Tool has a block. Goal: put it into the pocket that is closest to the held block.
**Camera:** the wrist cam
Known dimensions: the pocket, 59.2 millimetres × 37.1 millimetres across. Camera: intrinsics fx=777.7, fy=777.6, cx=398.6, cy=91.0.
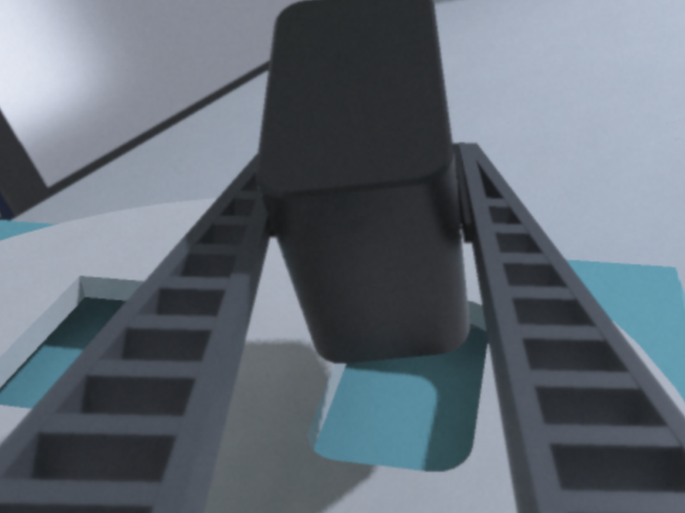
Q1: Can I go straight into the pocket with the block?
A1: No. Swing the block's tail end 5° to the right and 21° further from the camera, pivoting on its leading end. Turn it 12° clockwise, as seen from its tail end. Move the block 3.0 mm to the right and 4.9 mm nearer to the camera. Then guide it straight in.
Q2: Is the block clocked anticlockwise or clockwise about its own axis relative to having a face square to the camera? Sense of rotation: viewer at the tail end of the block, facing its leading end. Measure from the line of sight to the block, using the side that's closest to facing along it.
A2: Clockwise
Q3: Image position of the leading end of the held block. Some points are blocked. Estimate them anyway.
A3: (388, 251)
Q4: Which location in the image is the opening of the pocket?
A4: (407, 369)
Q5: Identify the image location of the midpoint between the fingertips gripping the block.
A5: (374, 148)
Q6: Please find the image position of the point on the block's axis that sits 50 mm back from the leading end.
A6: (357, 97)
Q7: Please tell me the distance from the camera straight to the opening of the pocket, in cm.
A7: 20.3 cm
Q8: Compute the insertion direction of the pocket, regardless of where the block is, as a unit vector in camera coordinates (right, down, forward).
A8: [0.05, 0.93, 0.36]
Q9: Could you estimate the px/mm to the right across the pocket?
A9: 4.1
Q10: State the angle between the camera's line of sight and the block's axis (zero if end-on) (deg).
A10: 37°
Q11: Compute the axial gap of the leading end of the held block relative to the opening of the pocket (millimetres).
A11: 30.9 mm
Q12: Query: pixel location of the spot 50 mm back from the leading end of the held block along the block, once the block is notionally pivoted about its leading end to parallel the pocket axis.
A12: (375, 52)
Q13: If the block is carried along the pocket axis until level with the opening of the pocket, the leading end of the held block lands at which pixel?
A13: (394, 356)
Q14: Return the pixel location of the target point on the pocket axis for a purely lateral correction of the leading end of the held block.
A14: (401, 262)
